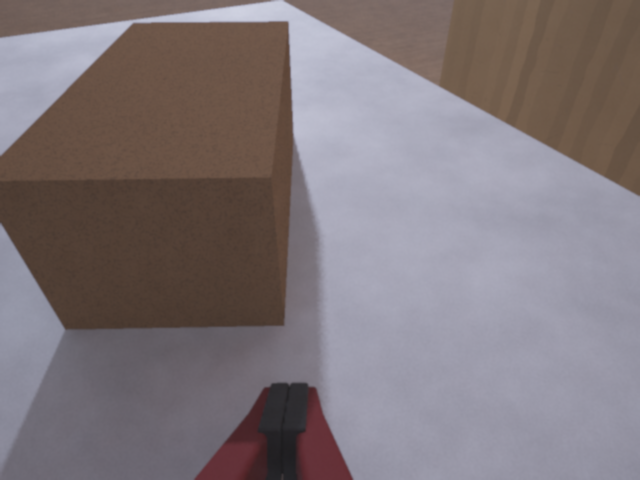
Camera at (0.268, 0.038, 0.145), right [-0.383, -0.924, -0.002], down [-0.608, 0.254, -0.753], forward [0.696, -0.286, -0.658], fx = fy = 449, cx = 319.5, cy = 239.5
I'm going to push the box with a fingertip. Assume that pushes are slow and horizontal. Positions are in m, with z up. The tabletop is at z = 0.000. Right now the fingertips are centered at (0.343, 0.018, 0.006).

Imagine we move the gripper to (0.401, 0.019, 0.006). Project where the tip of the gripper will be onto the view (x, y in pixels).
(242, 286)

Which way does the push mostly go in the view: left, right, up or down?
up

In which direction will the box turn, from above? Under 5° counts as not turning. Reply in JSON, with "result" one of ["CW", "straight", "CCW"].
{"result": "straight"}

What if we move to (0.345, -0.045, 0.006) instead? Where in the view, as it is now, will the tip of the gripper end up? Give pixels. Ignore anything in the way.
(445, 339)

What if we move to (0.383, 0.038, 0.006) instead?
(204, 332)

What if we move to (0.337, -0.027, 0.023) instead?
(423, 341)

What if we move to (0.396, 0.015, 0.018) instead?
(250, 272)

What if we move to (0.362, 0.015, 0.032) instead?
(275, 307)

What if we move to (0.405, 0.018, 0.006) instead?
(241, 278)
